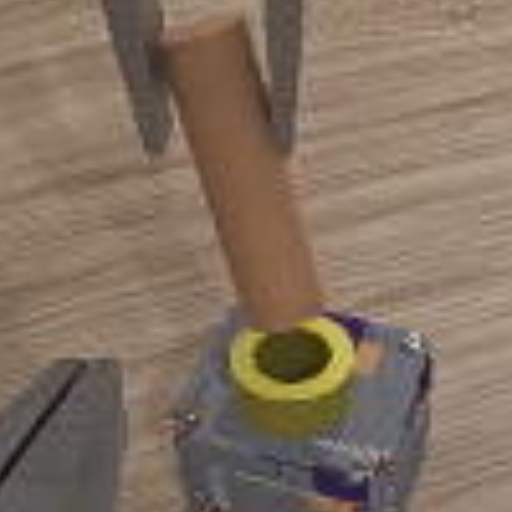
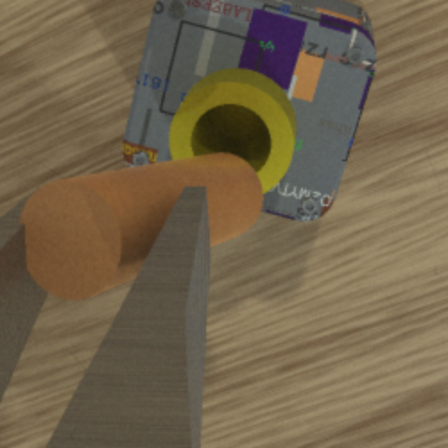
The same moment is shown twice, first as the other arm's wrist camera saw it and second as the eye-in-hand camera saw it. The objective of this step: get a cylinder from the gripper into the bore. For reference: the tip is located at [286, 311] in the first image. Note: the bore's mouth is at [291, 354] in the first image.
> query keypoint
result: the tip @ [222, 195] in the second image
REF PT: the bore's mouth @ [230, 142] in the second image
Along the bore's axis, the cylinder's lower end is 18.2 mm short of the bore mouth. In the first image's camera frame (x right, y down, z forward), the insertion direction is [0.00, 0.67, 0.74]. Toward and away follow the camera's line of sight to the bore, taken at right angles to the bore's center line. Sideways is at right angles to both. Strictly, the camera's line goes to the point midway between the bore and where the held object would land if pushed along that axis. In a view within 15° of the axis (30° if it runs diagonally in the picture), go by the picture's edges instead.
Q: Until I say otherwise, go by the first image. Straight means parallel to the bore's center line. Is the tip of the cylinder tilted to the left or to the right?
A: The tip is tilted to the right.

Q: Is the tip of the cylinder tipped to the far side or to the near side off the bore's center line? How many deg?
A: 16.8° to the near side

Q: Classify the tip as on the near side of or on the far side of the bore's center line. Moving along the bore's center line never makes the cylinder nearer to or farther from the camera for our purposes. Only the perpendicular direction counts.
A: Near side

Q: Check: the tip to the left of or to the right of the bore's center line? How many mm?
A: 0.6 mm left
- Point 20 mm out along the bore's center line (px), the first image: [287, 287]
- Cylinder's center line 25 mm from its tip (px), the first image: [253, 203]
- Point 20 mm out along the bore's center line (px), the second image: [220, 173]
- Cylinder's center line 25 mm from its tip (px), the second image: [172, 209]
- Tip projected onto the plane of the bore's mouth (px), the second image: [232, 166]
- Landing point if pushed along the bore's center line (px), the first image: [289, 372]
